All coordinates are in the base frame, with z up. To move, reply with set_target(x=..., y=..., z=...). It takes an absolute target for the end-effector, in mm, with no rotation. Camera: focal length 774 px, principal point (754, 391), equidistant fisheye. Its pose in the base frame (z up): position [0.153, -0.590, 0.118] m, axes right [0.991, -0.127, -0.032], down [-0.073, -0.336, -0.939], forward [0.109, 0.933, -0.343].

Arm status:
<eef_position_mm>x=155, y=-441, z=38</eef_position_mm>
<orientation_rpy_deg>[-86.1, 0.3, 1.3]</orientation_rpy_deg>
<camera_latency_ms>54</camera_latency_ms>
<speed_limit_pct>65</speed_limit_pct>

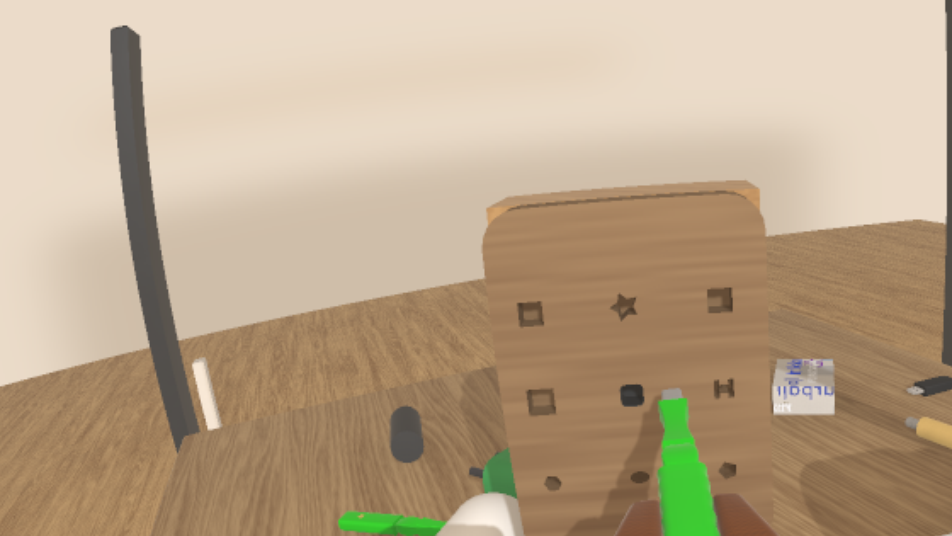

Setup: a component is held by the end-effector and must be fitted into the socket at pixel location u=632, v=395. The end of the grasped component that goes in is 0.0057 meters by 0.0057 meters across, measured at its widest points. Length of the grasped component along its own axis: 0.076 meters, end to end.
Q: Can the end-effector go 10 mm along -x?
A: set_target(x=145, y=-441, z=38)
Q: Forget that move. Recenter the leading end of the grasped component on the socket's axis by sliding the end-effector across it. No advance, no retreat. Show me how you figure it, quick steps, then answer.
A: Now at x=155, y=-441, z=38
Move by x=-12, y=0, z=-1
x: 155 - 12 = 143
y: -441 + 0 = -441
z: 38 - 1 = 37
Answer: set_target(x=143, y=-441, z=37)
